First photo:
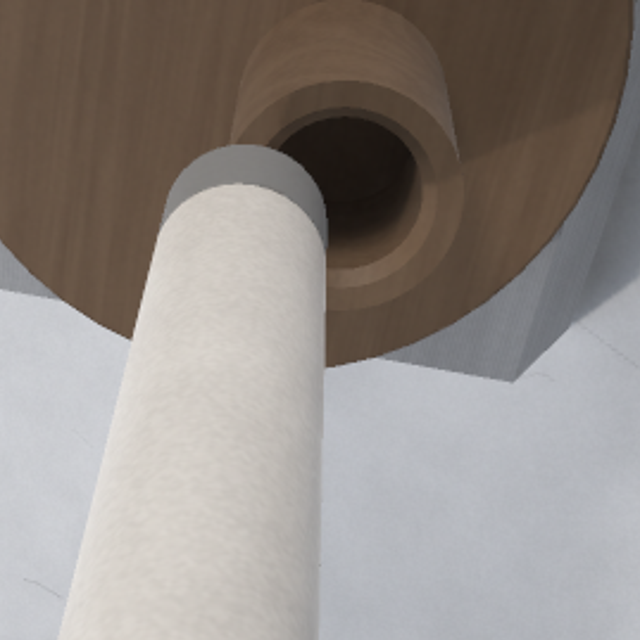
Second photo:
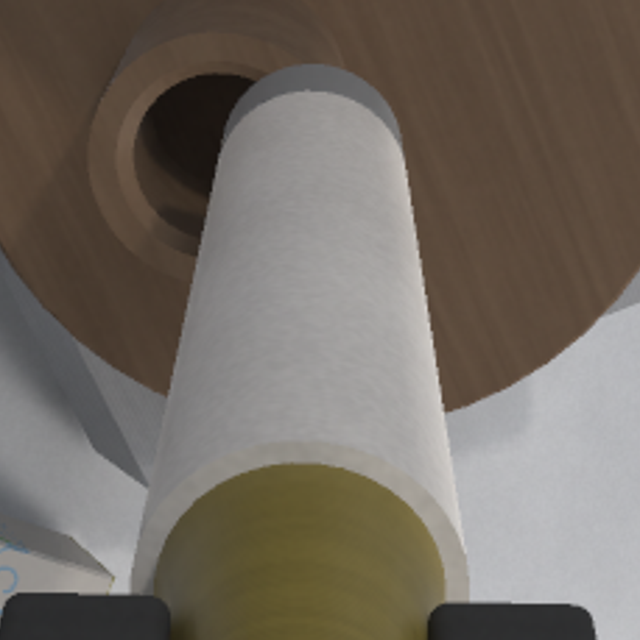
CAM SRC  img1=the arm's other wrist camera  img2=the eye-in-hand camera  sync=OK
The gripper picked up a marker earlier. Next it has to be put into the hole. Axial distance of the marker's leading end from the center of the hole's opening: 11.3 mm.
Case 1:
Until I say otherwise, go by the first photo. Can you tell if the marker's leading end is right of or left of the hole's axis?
Left
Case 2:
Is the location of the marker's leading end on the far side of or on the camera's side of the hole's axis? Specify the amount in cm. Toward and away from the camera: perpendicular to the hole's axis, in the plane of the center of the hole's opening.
0.1 cm to the camera's side
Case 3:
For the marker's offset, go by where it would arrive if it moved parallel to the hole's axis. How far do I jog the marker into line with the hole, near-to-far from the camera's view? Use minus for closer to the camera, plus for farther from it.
+1 mm
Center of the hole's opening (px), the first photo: (342, 200)
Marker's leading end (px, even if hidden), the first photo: (245, 220)
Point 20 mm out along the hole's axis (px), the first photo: (342, 268)
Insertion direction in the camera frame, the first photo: [0.06, -0.58, 0.81]
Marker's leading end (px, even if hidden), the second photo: (312, 149)
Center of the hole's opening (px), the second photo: (219, 162)
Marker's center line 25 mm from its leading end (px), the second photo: (310, 220)
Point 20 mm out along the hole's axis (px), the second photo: (208, 215)
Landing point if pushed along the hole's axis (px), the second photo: (313, 123)
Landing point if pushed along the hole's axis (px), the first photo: (250, 184)
